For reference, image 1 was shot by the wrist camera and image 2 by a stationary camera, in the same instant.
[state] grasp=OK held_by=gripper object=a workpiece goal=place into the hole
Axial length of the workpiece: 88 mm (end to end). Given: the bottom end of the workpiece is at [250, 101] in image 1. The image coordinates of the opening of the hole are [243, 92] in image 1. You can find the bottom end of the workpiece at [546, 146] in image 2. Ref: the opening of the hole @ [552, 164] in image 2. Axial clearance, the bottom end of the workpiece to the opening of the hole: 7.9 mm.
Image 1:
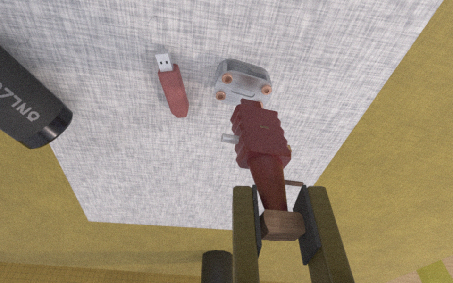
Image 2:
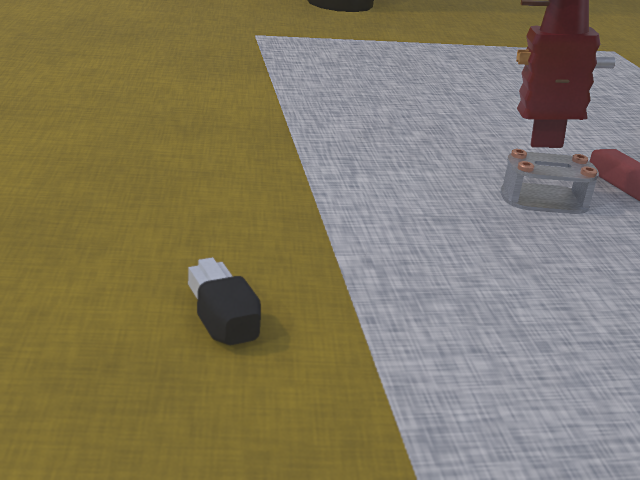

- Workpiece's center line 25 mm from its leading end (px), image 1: [256, 128]
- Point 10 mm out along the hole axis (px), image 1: [244, 101]
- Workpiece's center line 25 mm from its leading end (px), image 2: [555, 90]
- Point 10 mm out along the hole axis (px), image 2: [558, 142]
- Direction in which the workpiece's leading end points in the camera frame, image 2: [-0.01, 0.88, 0.48]
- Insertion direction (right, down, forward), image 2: [-0.09, 0.87, 0.48]
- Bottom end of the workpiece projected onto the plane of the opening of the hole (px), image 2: [542, 163]
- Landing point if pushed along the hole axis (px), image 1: [249, 94]
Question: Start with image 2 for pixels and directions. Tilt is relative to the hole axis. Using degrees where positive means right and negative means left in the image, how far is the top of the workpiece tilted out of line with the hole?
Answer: -5°
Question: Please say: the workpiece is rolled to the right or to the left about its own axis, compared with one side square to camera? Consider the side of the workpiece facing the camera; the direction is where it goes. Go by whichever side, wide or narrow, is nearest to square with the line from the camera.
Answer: Right
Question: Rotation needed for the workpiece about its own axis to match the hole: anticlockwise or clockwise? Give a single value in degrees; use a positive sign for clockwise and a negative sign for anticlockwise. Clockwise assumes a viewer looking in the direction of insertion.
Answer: 0
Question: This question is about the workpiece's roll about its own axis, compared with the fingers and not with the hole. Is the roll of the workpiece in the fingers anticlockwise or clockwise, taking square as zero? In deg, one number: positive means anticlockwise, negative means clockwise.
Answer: -18
